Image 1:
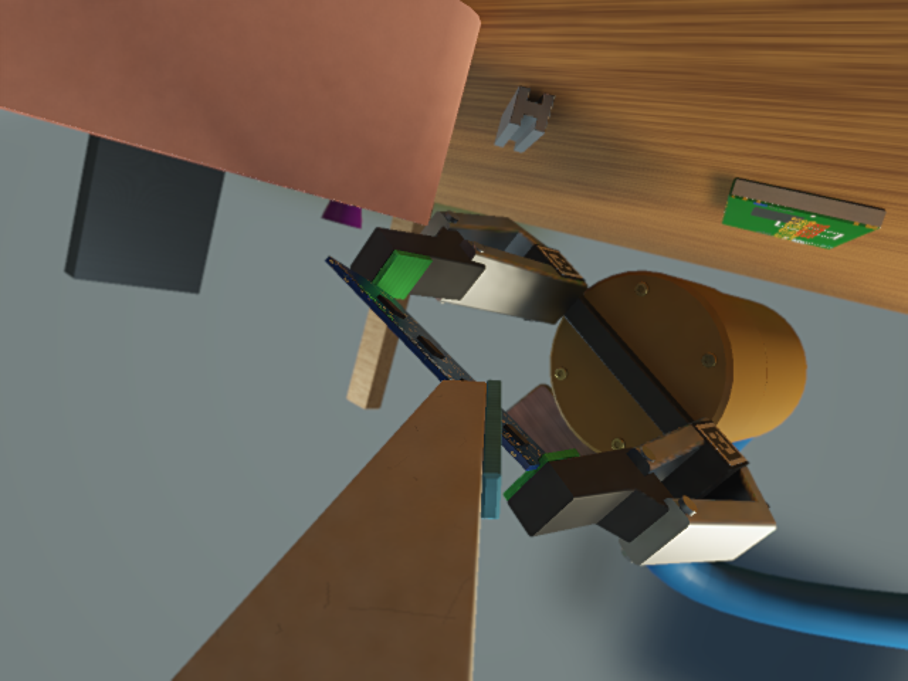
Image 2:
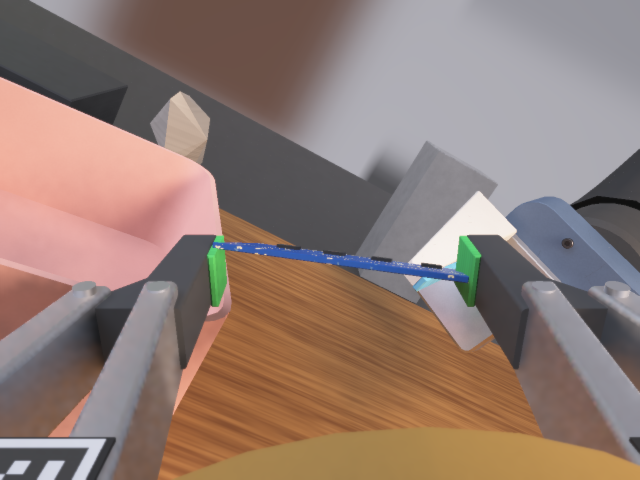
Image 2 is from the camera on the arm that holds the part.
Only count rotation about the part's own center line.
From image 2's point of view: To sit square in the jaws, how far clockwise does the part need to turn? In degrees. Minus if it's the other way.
-7
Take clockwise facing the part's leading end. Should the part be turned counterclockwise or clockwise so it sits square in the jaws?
Clockwise
